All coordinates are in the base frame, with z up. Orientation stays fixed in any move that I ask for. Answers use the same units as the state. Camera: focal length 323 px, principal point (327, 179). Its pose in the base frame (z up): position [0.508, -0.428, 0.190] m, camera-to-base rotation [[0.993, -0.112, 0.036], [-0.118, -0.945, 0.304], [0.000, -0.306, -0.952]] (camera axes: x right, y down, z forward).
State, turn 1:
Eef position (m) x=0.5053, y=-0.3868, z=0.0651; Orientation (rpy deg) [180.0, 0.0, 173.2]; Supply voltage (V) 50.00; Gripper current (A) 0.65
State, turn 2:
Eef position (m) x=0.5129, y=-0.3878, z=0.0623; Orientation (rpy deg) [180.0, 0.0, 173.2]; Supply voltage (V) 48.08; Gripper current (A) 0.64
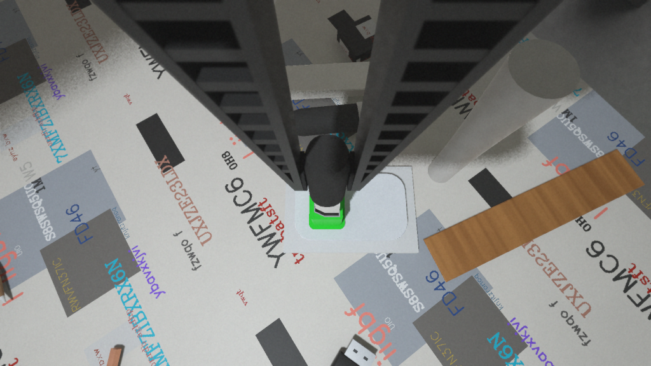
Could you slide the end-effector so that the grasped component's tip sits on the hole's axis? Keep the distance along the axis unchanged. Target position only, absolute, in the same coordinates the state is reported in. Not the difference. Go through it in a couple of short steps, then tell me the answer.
Now at x=0.5129, y=-0.3878, z=0.0623
Move by x=-0.0002, y=-0.0001, z=0.0000
x: 0.5129 - 0.0002 = 0.5127
y: -0.3878 - 0.0001 = -0.3879
z: 0.0623 + 0.0000 = 0.0623
So: x=0.5127, y=-0.3879, z=0.0623
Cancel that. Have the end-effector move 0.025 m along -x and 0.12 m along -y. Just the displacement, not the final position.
x=-0.0250, y=-0.1200, z=0.0000
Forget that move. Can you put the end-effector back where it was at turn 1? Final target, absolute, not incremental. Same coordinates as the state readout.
x=0.5053, y=-0.3868, z=0.0651
